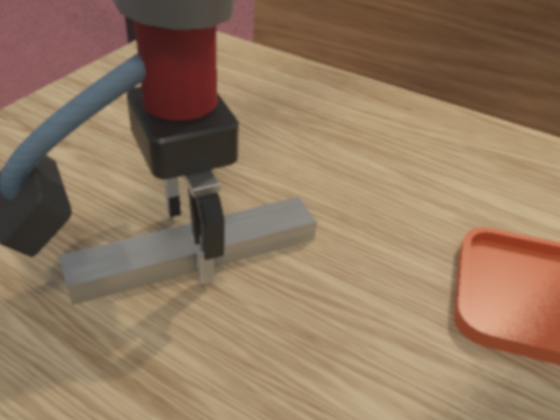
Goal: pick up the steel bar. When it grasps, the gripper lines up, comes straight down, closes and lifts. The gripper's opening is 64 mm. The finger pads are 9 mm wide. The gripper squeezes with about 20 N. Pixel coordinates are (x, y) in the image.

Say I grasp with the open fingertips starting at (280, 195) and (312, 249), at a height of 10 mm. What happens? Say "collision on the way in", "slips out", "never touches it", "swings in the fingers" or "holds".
swings in the fingers
